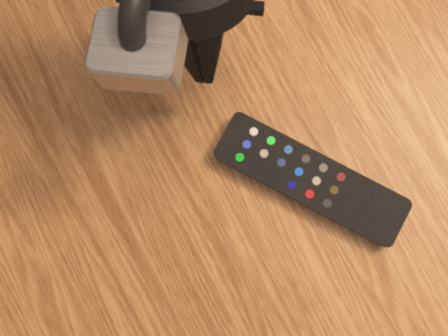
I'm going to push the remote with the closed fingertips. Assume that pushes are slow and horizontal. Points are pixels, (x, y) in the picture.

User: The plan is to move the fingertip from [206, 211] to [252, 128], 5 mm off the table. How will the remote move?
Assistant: It slides, and turns clockwise by about 25° (seen from above).
